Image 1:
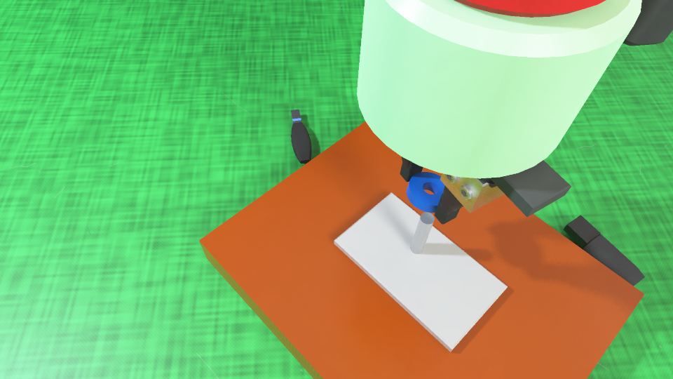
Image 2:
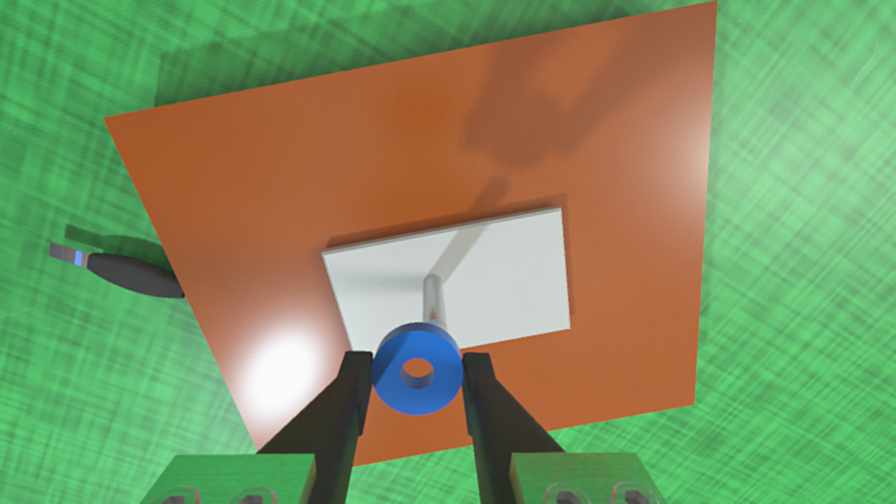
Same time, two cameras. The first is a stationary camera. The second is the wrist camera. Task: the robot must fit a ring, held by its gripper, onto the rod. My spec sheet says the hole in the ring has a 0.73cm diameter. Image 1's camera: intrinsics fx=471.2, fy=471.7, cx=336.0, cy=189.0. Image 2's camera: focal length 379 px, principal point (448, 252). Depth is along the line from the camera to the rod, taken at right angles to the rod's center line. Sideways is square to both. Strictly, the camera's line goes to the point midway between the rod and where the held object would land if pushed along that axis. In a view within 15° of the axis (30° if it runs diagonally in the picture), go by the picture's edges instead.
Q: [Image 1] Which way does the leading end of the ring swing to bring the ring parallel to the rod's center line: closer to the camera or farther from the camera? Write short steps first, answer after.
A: If it were straight, the ring would be seen about 37° from end-on
It's seen about 44° from end-on
Its tail end leans 44 - 37 = 7° farther from the camera, so its leading end points closer to the camera
=> farther
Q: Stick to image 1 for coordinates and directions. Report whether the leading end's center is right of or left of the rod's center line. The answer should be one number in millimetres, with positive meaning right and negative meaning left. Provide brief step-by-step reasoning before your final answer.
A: Leading end at (427, 195), rod at (427, 218)
Gap along the axis ≈ 13.7 mm
Pushed straight on, it lands at (422, 212)
Its miss has a component of 7.0 px left
Scale that way ≈ 2.14 px/mm
Offset = 7.0 / 2.14 = 3.3 mm
=> -3.3
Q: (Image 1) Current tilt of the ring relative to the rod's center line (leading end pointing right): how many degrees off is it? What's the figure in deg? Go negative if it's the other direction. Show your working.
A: Leading end at (427, 195)
10 mm back along its center line: (433, 181)
If it were straight, that would be at (431, 182)
The difference has a component of 1.6 px right
At about 2.33 px/mm, that's 1.6 / 2.33 = 0.7 mm
Its tail end leans asin(0.7 / 10) = 4° that way, so its leading end points left
=> -4
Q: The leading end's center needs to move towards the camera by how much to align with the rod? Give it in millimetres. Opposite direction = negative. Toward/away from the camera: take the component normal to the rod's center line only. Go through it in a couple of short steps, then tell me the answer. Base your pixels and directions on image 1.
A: Image 1: leading end at (427, 195), rod at (427, 218)
Image 2: leading end at (418, 362), rod at (434, 330)
Let g be the gap along the axis, d the offset away from image 1's camera, and s the offset to the right in image 1
s ≈ -3.3 mm
In image 1 it looks 9.6 mm out along the axis: 0.56 g + 0.83 d + 0.01 s = 9.6
In image 2 it looks 7.0 mm out along the axis: 0.52 g - 0.72 d - 0.46 s = 7.0
Solving: g = 13.8 mm, d = 2.3 mm
=> 2.3
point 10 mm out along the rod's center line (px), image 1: (431, 206)
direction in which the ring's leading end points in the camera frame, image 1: [-0.14, 0.65, 0.75]
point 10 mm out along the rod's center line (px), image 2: (435, 352)
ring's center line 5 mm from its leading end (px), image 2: (417, 373)
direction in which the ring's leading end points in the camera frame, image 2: [-0.03, -0.19, 0.98]
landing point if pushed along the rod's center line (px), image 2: (419, 330)
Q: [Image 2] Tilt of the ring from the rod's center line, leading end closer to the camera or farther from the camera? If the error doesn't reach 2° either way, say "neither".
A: farther
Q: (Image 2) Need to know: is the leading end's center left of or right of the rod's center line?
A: left
